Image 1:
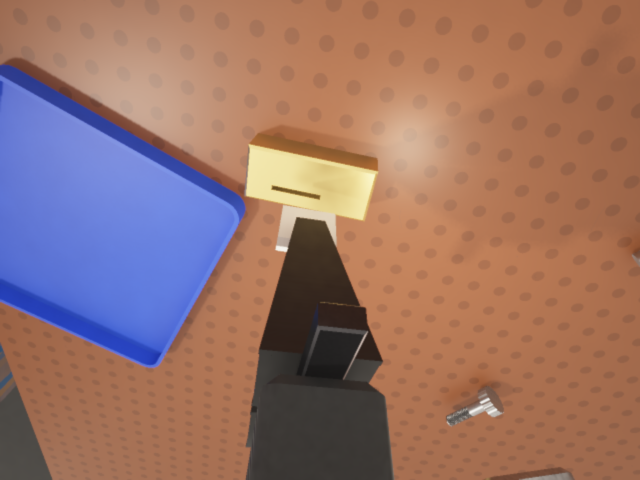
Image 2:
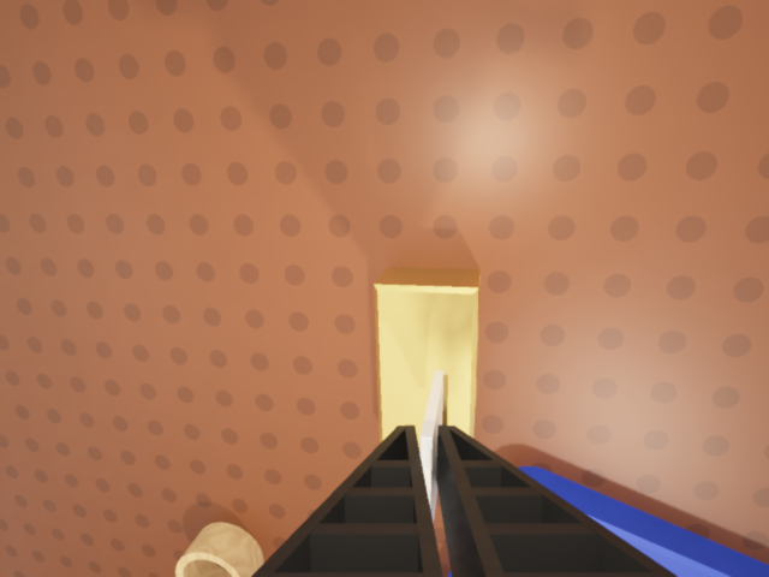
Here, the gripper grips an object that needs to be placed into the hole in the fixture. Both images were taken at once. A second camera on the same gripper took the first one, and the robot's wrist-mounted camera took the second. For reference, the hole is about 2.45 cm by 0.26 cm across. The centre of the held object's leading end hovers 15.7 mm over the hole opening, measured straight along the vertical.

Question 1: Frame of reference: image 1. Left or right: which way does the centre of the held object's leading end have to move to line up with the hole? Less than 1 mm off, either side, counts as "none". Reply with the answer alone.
left
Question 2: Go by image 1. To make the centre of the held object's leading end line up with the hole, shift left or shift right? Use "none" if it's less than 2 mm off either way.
left
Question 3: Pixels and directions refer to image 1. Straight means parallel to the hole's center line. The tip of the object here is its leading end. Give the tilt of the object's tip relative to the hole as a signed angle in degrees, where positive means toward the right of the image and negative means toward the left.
-6.3°
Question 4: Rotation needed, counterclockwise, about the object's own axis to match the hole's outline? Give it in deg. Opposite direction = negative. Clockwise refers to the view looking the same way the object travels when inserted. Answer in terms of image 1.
0.9
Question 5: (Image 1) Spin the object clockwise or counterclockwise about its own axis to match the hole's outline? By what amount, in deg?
0.9° counterclockwise
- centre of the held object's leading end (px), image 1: (309,211)
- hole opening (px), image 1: (295,192)
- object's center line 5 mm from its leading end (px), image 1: (308,216)
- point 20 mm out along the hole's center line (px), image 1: (288,211)
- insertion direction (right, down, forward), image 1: [0.11, -0.52, 0.85]
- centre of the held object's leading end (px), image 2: (437,417)
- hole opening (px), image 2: (442,413)
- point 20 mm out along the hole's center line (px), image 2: (434,459)
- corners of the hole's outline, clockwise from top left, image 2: (438,373), (448,374), (447,452), (438,451)
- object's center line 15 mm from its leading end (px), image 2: (432,449)
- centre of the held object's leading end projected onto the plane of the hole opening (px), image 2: (444,385)
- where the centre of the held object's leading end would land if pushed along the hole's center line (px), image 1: (313,196)
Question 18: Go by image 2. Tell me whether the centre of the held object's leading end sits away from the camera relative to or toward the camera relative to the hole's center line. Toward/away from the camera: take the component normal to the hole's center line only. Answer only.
toward
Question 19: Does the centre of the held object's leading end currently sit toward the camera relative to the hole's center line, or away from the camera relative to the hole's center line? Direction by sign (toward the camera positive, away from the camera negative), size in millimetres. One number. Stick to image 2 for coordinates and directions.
8.7
